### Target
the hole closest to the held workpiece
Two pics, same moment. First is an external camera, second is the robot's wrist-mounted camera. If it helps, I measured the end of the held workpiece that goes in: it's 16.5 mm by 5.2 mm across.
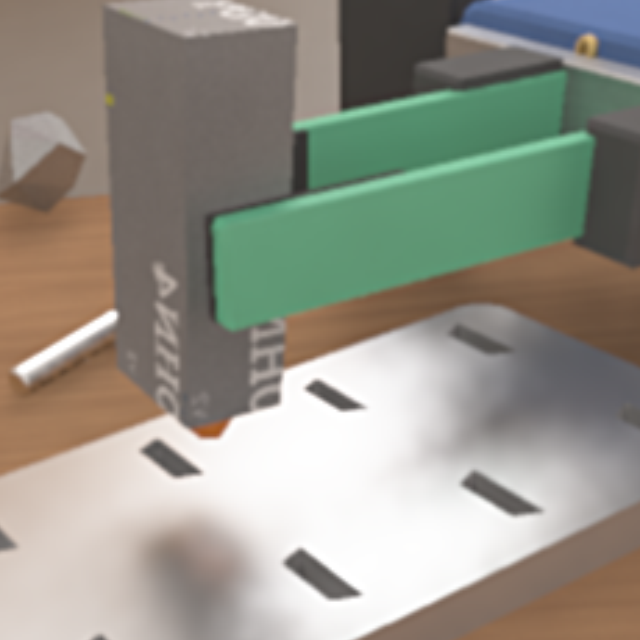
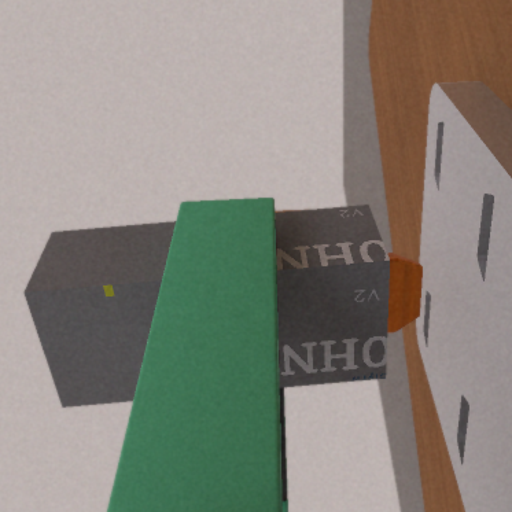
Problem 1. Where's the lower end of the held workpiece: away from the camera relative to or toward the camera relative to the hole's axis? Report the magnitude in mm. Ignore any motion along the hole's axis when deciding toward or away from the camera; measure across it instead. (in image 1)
toward, 8.6 mm
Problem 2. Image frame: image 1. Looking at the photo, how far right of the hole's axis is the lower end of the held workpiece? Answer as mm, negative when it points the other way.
5.5
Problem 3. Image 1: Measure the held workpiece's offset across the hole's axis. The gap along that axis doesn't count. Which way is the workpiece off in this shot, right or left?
It's off to the right.
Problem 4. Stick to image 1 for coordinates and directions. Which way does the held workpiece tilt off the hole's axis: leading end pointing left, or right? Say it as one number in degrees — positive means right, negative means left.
-5
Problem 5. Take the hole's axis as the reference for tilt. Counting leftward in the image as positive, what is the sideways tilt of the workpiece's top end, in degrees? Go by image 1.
-5°
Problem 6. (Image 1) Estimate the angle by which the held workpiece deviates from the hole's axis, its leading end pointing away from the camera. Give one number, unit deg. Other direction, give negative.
-1
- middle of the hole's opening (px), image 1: [168, 459]
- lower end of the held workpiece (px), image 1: [197, 427]
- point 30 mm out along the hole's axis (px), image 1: [152, 305]
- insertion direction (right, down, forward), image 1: [0.08, 0.80, 0.59]
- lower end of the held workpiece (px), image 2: [418, 286]
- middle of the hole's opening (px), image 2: [484, 233]
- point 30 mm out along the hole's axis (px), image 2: [311, 238]
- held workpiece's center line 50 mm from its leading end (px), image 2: [141, 311]
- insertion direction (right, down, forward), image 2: [1.00, -0.03, -0.05]
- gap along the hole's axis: 10.9 mm
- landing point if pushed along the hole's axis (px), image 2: [480, 285]
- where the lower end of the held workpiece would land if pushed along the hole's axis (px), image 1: [202, 481]
